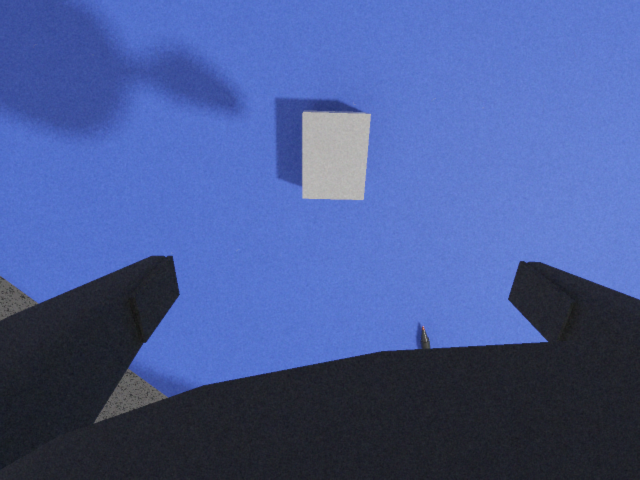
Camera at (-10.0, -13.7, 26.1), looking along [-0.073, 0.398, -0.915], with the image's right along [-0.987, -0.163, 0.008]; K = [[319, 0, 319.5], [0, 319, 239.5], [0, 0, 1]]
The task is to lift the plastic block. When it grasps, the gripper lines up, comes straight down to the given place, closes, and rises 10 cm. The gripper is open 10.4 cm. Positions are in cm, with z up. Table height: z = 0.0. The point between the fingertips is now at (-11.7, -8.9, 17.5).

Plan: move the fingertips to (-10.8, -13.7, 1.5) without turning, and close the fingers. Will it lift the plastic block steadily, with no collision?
No.

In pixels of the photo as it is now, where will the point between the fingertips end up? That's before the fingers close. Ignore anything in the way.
(328, 100)

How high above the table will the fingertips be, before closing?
1.5 cm

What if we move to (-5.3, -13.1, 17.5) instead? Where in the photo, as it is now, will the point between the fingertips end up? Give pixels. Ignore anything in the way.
(120, 91)

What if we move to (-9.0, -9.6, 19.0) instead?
(253, 269)

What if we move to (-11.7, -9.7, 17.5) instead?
(351, 256)

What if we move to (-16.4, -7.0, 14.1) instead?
(436, 289)
